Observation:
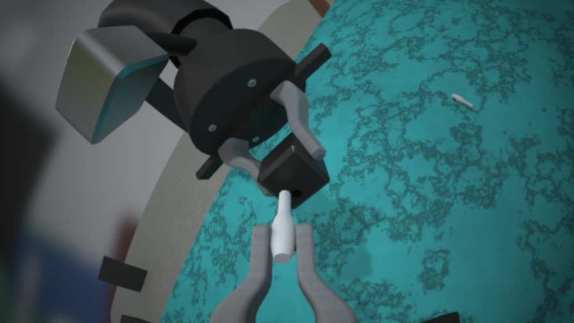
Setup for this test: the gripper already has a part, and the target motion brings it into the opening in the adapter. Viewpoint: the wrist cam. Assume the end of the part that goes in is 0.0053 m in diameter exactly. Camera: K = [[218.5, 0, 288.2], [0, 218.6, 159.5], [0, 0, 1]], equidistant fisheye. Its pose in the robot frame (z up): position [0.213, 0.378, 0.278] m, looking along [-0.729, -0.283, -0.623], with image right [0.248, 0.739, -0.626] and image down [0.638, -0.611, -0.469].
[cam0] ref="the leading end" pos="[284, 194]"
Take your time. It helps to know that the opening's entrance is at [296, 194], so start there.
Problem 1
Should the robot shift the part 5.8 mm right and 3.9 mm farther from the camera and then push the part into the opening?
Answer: Yes. It's already straight, so go ahead.
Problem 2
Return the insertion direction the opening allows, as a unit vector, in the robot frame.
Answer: [-0.93, 0.00, -0.38]
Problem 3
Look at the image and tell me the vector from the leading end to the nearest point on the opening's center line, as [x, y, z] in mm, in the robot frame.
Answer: [2.6, 1.8, -6.3]
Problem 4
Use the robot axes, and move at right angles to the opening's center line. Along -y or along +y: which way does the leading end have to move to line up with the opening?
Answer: +y
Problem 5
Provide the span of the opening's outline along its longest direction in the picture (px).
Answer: 12
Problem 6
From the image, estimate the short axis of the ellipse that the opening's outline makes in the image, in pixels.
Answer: 10
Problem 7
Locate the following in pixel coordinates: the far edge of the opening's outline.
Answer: [296, 199]
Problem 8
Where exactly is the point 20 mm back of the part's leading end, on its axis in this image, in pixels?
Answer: [283, 222]
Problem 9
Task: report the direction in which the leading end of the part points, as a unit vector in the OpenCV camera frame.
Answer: [0.01, -0.41, 0.91]
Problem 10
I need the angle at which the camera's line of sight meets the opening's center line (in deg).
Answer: 34
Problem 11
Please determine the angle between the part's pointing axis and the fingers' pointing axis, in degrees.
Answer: 23
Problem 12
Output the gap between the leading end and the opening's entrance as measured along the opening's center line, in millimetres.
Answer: 6.1
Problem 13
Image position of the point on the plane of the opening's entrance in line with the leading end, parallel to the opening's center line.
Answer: [285, 188]
